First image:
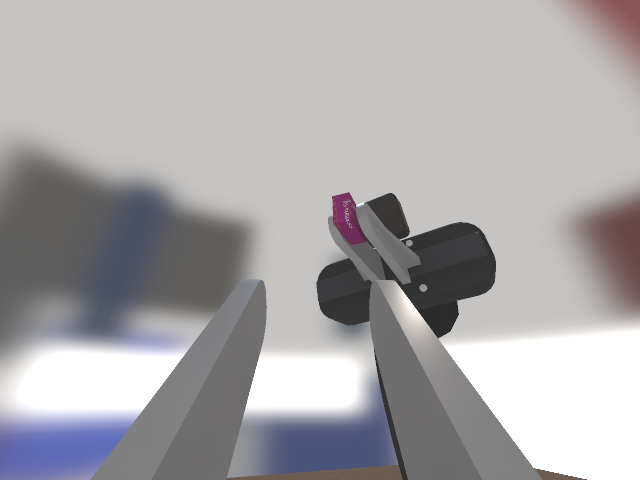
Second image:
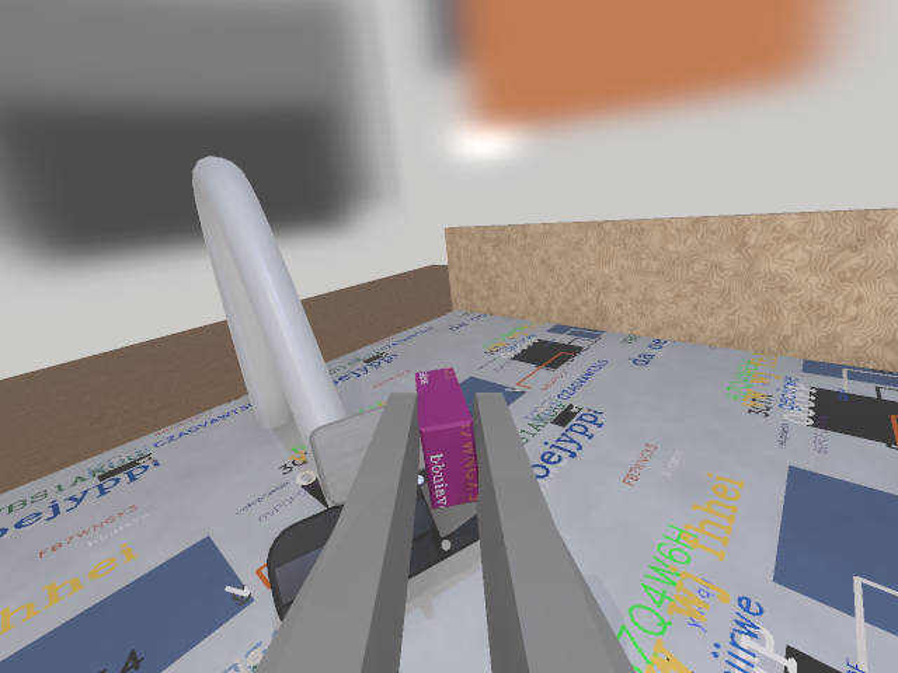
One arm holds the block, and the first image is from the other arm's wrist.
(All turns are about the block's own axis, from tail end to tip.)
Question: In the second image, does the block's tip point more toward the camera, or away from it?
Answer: away
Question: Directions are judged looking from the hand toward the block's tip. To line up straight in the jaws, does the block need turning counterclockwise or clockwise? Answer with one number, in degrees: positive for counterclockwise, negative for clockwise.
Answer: -7
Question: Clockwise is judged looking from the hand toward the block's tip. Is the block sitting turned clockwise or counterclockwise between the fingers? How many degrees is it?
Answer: counterclockwise, 7°
